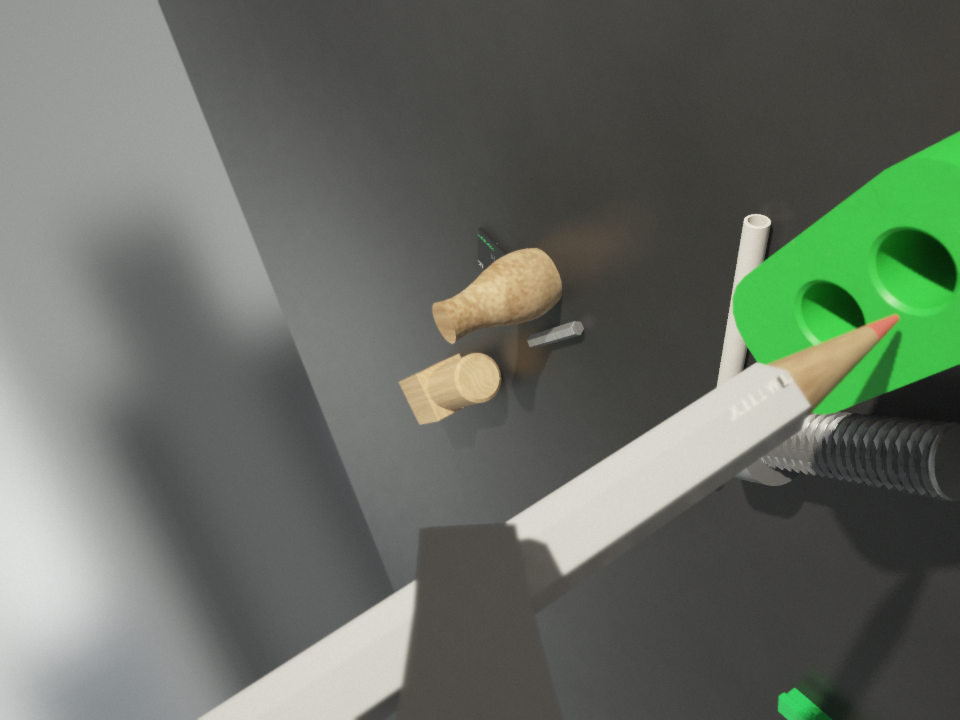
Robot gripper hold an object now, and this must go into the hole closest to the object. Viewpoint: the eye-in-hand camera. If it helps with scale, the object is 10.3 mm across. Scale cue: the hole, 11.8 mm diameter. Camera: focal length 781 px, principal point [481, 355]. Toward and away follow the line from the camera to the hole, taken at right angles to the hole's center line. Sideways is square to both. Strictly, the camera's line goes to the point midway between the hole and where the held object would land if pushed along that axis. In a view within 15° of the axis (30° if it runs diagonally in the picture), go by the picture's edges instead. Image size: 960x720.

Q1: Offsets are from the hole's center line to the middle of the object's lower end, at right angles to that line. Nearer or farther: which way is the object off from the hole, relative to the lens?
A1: Farther

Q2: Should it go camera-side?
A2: Yes.

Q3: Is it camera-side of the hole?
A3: No.

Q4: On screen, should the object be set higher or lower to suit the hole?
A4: higher

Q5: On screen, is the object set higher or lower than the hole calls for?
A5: lower

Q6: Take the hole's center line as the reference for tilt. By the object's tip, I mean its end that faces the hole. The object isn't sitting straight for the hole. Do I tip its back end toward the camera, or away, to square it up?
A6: Toward

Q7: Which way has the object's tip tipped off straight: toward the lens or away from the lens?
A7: Toward the lens, by 3°.
